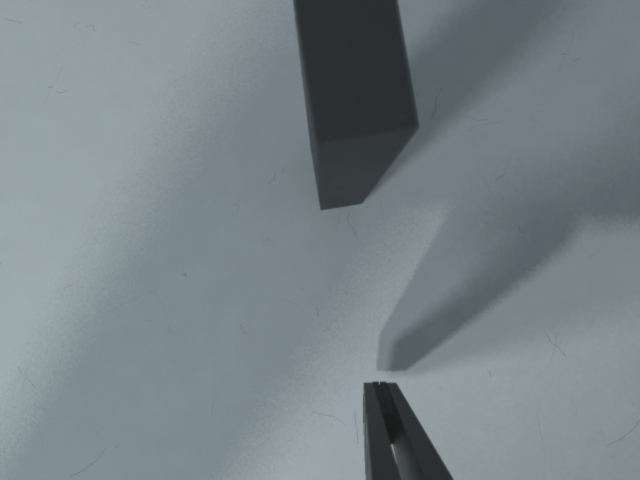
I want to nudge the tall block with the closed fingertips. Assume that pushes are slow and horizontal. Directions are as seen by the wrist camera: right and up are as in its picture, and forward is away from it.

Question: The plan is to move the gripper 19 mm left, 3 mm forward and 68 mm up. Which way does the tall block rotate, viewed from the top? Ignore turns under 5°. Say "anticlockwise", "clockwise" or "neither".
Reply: clockwise

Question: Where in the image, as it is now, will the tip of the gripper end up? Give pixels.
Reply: (323, 197)
